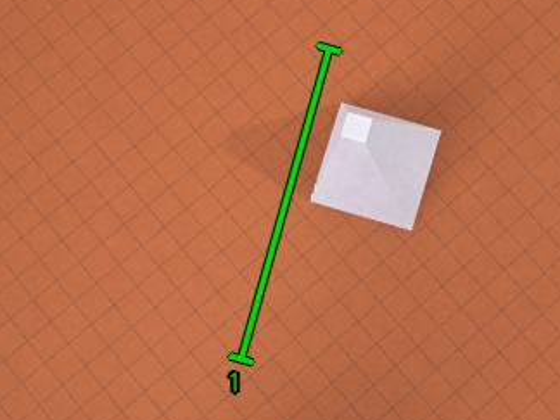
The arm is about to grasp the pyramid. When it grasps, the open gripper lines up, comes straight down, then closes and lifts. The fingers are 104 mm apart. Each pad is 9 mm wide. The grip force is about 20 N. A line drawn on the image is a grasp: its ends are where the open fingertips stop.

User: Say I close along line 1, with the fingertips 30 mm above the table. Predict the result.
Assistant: The fingers miss it, and close on air.
